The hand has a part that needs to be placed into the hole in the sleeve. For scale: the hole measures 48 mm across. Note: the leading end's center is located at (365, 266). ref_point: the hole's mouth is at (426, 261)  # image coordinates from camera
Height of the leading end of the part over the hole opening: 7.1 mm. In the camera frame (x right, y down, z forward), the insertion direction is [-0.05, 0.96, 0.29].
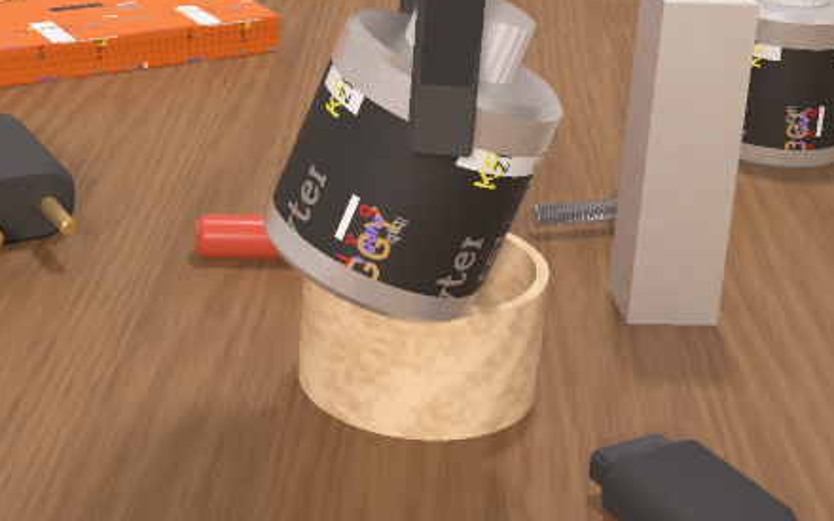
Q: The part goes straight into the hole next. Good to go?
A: Not yet. Tilt the part's back end 18.8 deg to the left and 3.0 deg nearer to the camera, pivoting on its leading end. Shift the part 12.8 mm to the right and 20.3 mm further from the camera. Then guide it straight in.
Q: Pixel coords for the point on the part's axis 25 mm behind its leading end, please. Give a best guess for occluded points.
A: (412, 160)
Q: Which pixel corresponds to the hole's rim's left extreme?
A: (316, 252)
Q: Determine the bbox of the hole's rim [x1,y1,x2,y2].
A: [316, 216, 536, 311]
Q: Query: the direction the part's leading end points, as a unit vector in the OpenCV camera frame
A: [-0.37, 0.89, 0.25]
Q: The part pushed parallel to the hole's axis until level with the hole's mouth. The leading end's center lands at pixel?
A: (363, 297)
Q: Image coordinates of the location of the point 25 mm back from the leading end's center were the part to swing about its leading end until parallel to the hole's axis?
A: (372, 153)
